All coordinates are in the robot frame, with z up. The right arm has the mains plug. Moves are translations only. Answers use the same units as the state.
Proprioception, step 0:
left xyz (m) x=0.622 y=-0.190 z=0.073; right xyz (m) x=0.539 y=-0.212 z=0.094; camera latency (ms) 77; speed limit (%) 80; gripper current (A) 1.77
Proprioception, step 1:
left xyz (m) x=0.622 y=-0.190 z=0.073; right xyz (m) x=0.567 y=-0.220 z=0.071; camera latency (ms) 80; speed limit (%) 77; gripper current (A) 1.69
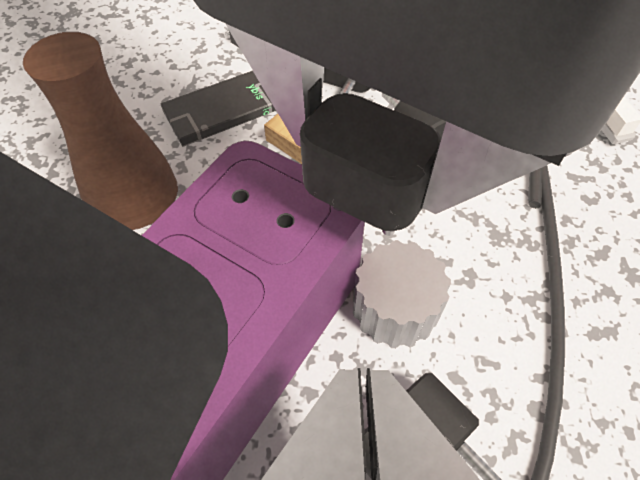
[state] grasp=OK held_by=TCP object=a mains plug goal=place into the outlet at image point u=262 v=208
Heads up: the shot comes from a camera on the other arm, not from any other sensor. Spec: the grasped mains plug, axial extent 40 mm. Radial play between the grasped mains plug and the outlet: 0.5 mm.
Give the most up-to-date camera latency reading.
80 ms
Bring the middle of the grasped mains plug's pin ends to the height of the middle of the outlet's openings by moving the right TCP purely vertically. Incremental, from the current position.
x=0.000 y=0.000 z=0.000
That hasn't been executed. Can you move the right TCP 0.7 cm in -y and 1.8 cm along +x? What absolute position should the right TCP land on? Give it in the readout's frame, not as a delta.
x=0.585 y=-0.227 z=0.071
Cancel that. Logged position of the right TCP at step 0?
x=0.539 y=-0.212 z=0.094
